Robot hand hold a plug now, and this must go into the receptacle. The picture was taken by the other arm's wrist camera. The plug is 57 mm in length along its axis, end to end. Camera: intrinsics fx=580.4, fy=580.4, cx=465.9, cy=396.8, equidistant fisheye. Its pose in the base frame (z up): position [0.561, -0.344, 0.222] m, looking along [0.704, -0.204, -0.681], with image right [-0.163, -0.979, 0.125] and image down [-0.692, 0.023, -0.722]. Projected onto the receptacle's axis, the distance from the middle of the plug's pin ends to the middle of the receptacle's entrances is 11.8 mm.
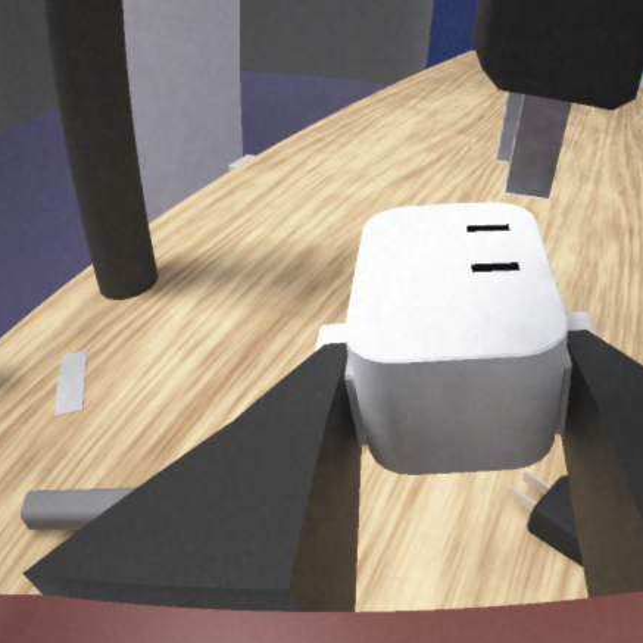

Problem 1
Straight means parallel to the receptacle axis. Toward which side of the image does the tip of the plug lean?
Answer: Left

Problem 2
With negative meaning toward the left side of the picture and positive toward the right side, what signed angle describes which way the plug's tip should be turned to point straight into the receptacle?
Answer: +9.6°

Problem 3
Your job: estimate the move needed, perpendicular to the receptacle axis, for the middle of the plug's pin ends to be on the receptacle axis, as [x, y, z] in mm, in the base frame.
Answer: [0.4, 4.3, -0.6]

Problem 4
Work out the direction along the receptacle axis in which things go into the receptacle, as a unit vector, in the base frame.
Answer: [0.00, -0.15, -0.99]

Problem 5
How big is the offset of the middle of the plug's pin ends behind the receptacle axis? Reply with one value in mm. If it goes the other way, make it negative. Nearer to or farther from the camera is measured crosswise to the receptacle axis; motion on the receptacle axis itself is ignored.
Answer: 0.6

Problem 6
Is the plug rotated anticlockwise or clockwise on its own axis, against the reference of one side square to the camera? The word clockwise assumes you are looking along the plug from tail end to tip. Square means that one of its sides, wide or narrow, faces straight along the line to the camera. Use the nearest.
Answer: anticlockwise

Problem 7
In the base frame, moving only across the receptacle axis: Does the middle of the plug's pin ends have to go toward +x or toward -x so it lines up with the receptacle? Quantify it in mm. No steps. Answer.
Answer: 0.4 mm +x

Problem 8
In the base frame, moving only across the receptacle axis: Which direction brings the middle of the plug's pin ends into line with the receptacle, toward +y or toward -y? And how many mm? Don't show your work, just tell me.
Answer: 4.3 mm +y

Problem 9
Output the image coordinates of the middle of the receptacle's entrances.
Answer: (491, 246)

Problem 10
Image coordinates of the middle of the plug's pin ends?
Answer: (520, 178)

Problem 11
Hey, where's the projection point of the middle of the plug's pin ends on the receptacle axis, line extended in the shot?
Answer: (491, 179)

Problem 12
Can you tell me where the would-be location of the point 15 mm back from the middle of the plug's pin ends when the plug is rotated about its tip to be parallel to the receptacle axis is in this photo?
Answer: (522, 82)

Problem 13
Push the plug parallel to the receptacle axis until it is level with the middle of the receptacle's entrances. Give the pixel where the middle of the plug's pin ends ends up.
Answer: (518, 245)

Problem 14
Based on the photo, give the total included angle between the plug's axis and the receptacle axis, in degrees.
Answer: 9.7
